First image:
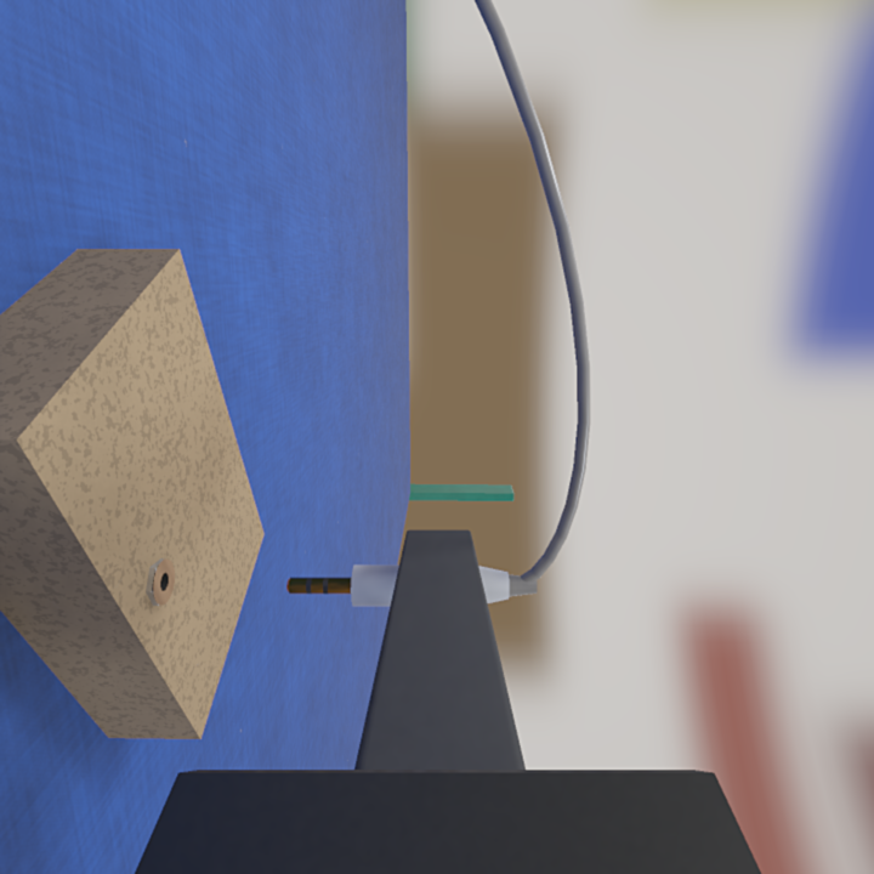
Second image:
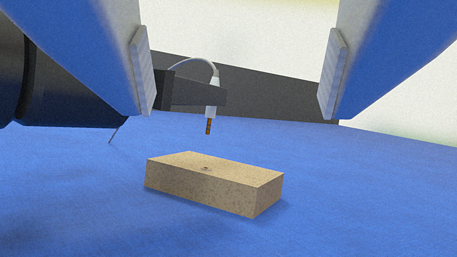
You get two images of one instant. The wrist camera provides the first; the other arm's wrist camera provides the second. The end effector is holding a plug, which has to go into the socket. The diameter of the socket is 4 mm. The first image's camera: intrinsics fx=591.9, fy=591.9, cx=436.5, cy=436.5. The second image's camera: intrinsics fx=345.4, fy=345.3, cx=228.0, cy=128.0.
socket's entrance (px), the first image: (164, 581)
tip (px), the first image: (288, 585)
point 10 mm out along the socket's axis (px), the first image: (210, 582)
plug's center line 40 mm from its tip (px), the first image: (476, 585)
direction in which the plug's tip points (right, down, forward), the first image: [-1.00, 0.00, 0.00]
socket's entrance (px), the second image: (205, 167)
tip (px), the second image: (207, 134)
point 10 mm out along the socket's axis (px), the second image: (207, 156)
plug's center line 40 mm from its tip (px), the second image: (214, 85)
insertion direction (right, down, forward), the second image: [-0.14, 0.98, 0.11]
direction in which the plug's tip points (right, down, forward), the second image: [-0.15, 0.98, 0.10]
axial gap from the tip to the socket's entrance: 27.7 mm
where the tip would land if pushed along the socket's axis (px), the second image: (202, 167)
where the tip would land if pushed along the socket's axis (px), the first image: (158, 584)
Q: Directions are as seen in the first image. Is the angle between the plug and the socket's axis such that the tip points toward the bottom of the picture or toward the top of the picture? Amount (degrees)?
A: down, 1 deg
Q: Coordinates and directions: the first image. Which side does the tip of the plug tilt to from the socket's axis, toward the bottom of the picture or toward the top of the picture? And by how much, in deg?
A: down, 1 deg
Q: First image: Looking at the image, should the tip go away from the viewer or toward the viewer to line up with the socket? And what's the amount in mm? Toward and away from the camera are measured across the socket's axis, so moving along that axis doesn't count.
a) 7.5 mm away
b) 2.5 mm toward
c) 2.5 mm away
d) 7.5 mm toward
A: c
